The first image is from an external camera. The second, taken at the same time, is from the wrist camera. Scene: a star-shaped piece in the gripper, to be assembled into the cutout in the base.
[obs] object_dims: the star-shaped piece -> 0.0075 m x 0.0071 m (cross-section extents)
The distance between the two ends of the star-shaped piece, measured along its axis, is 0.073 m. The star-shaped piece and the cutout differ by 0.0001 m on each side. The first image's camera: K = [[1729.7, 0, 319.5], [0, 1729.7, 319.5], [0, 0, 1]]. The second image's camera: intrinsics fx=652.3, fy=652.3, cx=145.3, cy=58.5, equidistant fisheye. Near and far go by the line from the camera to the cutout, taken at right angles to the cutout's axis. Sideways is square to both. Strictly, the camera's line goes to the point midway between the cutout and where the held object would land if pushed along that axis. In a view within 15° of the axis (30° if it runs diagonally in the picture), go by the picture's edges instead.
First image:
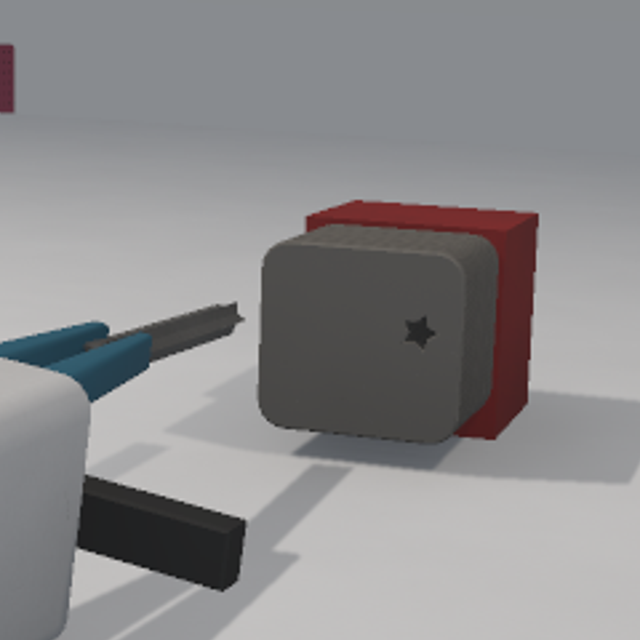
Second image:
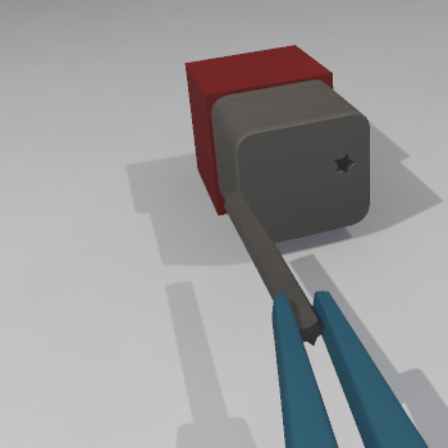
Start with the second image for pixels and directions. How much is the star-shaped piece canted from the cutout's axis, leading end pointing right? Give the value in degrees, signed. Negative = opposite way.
-1.5
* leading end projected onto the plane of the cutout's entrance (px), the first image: (244, 310)
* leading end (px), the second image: (233, 197)
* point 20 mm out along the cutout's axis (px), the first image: (396, 348)
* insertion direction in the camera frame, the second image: [-0.11, -0.26, 0.96]
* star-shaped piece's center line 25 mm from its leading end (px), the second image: (254, 234)
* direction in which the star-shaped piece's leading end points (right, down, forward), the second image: [-0.11, -0.22, 0.97]
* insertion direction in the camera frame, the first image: [0.29, -0.15, 0.94]
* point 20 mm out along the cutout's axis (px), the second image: (368, 190)
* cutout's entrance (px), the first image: (418, 333)
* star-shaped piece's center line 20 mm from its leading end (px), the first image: (198, 327)
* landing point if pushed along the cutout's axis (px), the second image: (226, 184)

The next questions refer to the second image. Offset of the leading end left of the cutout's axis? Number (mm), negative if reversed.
35.5

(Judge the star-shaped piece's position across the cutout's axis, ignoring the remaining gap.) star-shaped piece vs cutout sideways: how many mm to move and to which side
35.5 mm, right
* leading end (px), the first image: (230, 316)
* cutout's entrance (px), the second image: (344, 164)

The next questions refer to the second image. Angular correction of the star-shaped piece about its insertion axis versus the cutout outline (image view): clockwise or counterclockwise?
counterclockwise

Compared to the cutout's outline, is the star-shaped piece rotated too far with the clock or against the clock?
with

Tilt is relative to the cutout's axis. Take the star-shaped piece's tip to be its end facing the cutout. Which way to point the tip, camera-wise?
Toward the camera.
